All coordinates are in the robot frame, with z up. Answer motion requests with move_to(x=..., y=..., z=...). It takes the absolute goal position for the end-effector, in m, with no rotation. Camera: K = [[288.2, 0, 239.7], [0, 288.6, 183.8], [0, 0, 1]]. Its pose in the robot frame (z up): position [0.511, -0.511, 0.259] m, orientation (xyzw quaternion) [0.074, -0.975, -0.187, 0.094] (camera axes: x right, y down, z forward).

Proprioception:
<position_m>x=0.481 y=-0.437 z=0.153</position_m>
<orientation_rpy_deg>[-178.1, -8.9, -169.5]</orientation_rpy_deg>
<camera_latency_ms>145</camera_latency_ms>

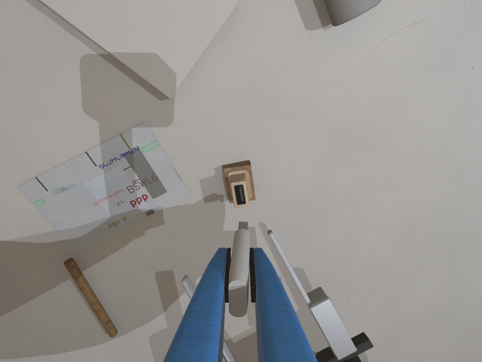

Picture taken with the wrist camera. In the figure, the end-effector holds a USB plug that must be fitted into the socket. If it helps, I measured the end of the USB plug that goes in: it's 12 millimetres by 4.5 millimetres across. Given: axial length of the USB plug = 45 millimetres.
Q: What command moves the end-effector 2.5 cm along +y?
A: move_to(x=0.481, y=-0.412, z=0.153)
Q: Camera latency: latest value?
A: 145 ms
